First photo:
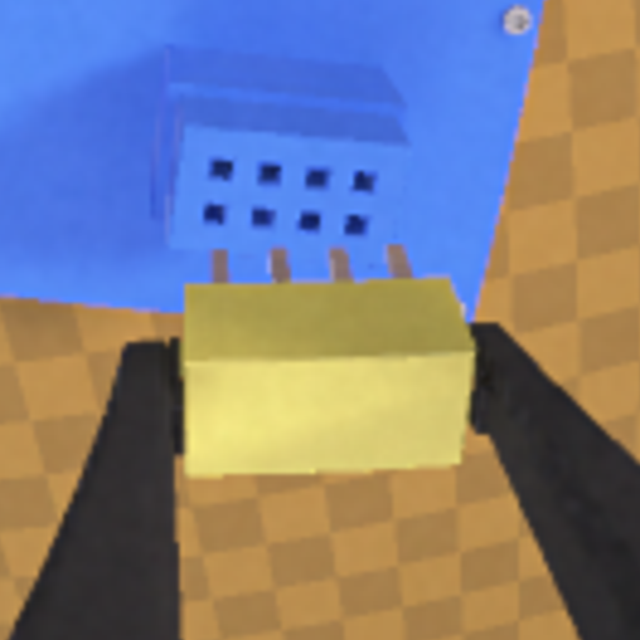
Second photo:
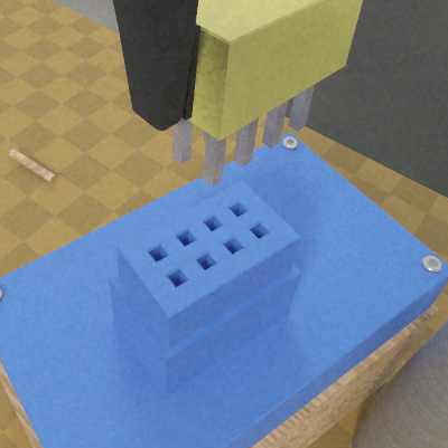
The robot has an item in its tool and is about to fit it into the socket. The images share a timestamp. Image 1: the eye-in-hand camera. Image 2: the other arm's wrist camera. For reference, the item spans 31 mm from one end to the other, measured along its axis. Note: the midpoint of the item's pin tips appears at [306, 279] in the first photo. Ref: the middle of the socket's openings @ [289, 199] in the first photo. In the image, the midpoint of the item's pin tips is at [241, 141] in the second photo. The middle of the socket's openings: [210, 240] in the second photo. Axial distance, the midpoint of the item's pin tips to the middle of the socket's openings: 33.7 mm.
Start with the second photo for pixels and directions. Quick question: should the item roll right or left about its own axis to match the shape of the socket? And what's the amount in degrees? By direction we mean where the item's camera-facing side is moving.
left, 8°
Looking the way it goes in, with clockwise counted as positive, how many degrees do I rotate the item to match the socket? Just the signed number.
+8
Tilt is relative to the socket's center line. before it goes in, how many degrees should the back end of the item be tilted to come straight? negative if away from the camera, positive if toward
+4°
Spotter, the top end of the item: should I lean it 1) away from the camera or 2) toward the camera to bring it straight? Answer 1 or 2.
2
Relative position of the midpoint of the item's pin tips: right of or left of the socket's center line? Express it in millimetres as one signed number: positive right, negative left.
3.8
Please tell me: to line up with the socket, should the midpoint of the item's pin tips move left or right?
left
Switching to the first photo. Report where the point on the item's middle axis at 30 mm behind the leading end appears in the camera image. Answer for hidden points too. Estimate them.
[327, 413]
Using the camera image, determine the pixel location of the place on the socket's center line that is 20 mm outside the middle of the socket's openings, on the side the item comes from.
[306, 254]
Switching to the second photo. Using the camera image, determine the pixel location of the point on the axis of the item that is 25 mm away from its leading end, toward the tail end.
[257, 22]
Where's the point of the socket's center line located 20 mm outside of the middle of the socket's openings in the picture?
[216, 184]
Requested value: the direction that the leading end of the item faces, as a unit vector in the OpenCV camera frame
[-0.03, 0.74, 0.67]
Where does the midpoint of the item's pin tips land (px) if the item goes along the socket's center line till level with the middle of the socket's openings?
[225, 244]
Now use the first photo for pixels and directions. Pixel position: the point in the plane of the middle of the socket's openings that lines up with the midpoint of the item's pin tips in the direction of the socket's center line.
[277, 182]
